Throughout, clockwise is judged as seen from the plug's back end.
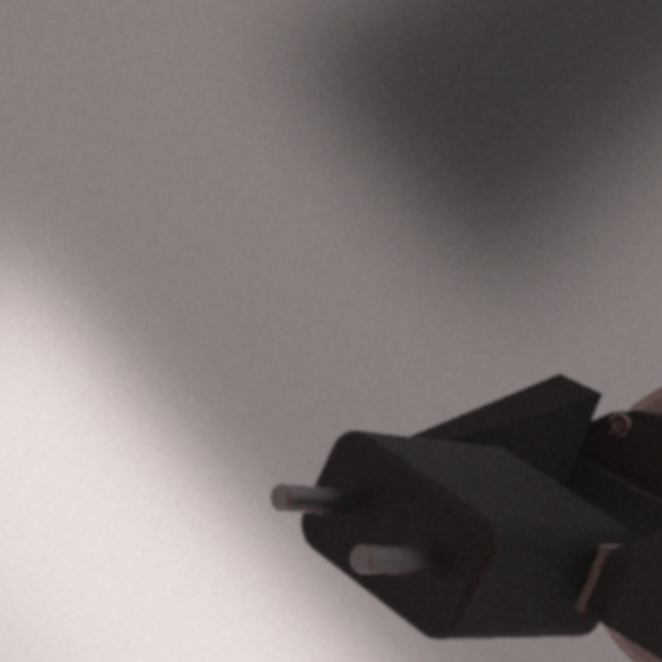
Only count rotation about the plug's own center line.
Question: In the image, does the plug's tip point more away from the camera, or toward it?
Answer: Toward

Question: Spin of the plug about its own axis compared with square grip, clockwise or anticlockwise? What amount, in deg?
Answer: Anticlockwise, 4°

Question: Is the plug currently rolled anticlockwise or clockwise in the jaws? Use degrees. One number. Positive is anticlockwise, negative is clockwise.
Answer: +4
